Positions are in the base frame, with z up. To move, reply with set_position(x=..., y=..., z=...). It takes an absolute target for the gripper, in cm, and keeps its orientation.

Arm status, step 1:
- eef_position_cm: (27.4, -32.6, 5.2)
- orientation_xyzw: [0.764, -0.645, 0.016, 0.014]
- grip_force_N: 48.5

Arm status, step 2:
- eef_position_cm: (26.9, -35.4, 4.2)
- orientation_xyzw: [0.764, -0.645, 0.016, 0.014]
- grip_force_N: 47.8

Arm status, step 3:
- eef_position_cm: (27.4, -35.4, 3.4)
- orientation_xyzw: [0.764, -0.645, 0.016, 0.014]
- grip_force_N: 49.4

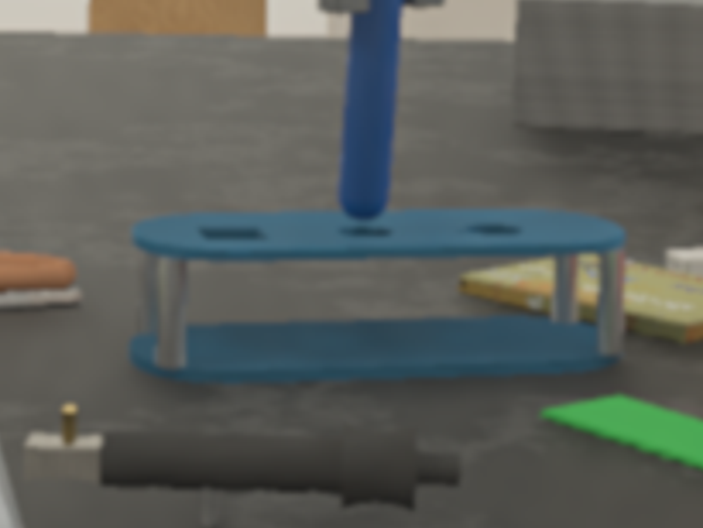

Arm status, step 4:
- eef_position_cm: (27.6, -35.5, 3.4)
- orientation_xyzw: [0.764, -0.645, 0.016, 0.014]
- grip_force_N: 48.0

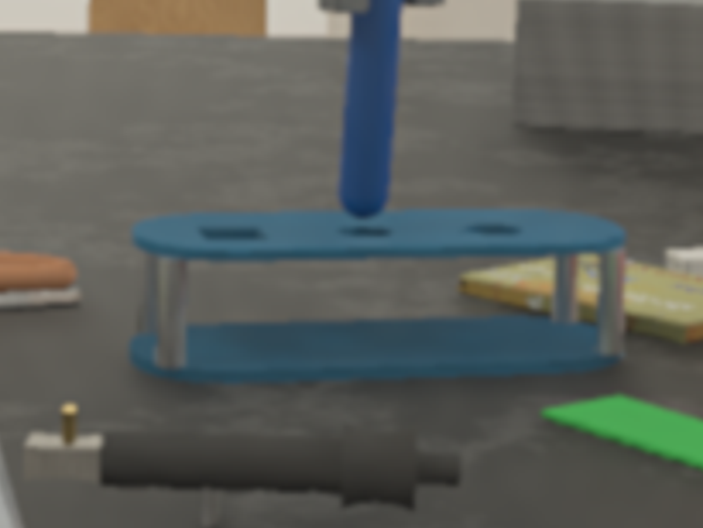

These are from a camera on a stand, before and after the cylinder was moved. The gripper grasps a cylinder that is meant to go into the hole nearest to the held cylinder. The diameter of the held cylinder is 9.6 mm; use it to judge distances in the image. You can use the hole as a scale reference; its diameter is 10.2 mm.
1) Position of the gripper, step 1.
(27.4, -32.6, 5.2)
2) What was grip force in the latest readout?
48.0 N
